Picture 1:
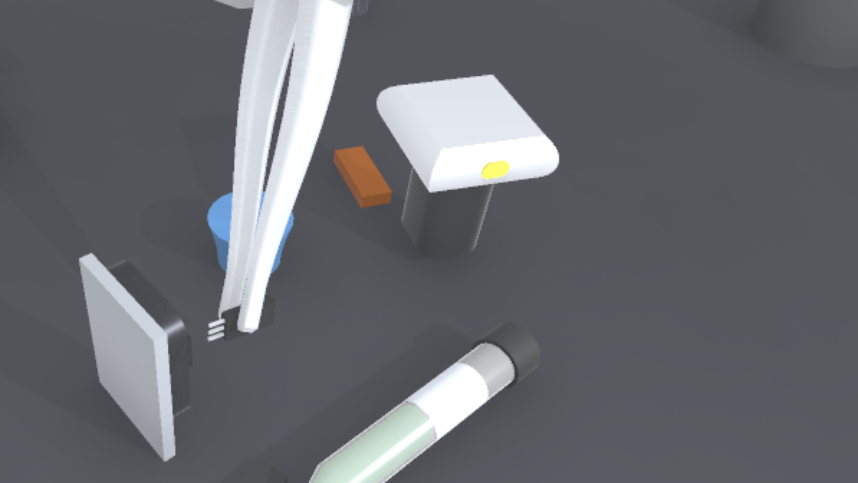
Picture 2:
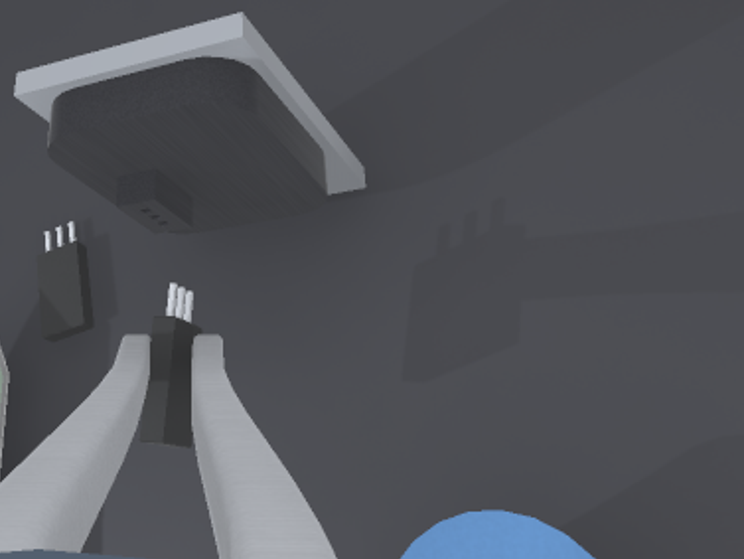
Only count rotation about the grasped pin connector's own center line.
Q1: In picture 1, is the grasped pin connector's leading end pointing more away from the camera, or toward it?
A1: toward
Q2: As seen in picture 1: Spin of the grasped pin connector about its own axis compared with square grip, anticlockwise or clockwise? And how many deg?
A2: clockwise, 24 deg
